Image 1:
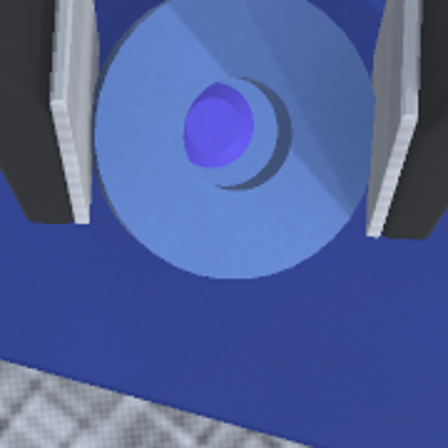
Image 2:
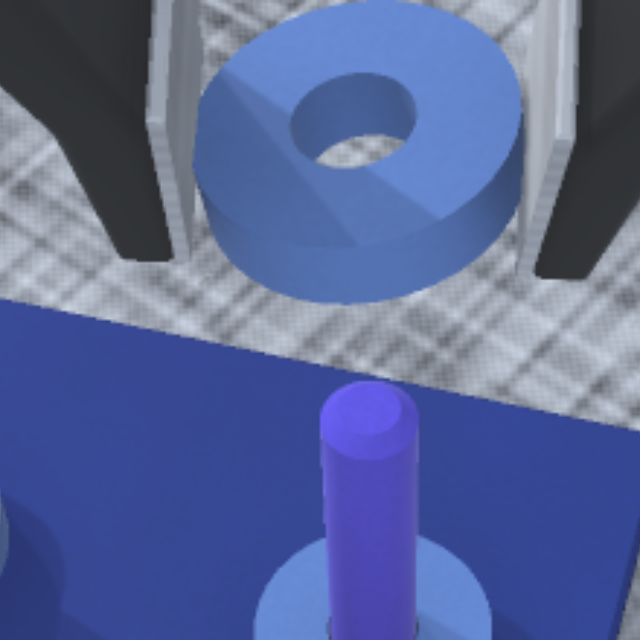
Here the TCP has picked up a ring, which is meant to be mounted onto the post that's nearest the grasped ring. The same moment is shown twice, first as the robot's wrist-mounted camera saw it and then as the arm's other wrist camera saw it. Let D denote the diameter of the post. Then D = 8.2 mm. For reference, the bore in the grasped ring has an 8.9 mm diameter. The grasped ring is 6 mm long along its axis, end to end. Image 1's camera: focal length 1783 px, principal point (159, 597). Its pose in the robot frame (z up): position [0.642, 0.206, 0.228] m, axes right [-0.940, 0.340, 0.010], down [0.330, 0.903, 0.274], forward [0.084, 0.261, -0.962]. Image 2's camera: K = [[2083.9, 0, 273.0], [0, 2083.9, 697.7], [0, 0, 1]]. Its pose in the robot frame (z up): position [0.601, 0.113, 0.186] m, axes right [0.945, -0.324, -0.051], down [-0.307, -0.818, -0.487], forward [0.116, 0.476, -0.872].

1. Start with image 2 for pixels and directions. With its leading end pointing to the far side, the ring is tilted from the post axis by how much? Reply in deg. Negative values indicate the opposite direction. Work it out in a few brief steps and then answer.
If it were straight, the ring would be seen about 43° from end-on
It's seen about 44° from end-on
Its tail end leans 44 - 43 = 1° to the far side, so its leading end points to the near side
Answer: -1
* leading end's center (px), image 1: (225, 131)
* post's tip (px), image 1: (212, 125)
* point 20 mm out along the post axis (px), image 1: (221, 130)
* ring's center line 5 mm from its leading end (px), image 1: (235, 134)
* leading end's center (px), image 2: (365, 181)
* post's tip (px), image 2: (369, 409)
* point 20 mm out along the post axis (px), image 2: (366, 245)
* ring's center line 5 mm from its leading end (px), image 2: (355, 130)
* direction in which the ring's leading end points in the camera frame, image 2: [0.17, 0.49, 0.85]
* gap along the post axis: 26.7 mm
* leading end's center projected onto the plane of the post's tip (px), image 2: (369, 409)
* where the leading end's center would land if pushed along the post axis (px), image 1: (212, 125)
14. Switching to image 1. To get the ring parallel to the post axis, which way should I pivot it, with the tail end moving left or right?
left
